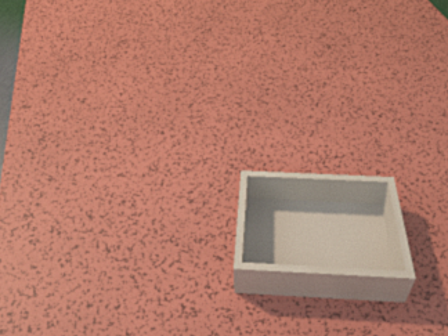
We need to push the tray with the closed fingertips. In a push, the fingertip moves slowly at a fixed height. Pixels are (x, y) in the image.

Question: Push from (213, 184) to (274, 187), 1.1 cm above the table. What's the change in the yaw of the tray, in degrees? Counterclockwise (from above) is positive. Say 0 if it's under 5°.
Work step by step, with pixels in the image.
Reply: In the image, it goes mostly right.
The center of mass is at (317, 235).
The push's line passes above the center of mass.
Pushing right, above the center of mass, turns it clockwise.
Answer: -17
